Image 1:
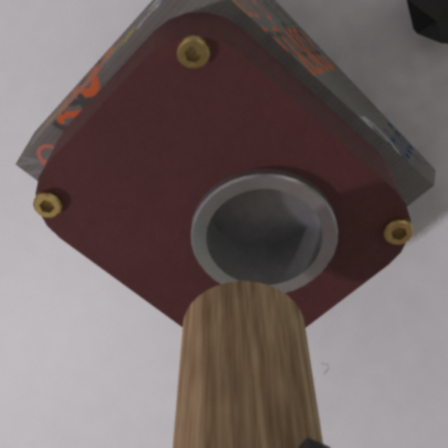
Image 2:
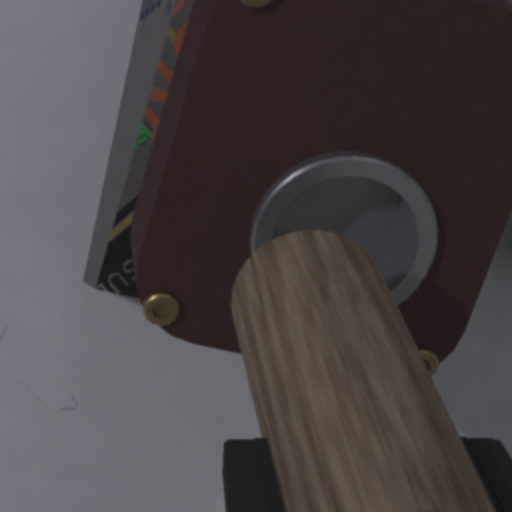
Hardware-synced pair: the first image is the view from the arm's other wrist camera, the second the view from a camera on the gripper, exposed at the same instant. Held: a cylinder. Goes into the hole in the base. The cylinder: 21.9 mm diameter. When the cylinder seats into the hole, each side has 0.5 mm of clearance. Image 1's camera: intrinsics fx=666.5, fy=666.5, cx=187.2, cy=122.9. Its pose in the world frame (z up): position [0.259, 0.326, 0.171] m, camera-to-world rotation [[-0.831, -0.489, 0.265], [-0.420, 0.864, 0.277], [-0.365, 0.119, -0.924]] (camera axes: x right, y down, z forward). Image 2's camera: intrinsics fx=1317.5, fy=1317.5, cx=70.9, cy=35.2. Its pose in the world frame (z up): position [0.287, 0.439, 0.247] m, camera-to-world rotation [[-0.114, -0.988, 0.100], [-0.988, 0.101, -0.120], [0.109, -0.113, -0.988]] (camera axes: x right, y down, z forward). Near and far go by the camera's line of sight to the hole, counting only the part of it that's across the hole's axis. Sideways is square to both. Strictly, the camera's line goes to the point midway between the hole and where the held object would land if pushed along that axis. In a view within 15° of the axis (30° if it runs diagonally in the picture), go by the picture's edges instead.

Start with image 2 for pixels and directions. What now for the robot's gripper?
Shift the cylinder 8 mm right and 3 mm away from the camera. Then guide it straight in.
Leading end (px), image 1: [243, 330]
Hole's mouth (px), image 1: [264, 238]
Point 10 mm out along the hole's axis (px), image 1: [266, 270]
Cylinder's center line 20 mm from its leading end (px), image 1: [246, 422]
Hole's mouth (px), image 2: [345, 243]
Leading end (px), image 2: [307, 299]
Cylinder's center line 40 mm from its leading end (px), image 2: [370, 476]
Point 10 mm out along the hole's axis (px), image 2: [359, 274]
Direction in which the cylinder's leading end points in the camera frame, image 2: [-0.01, -0.31, 0.95]
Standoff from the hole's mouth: 17 mm
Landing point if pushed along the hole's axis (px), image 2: [288, 243]
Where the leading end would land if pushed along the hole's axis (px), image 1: [241, 270]
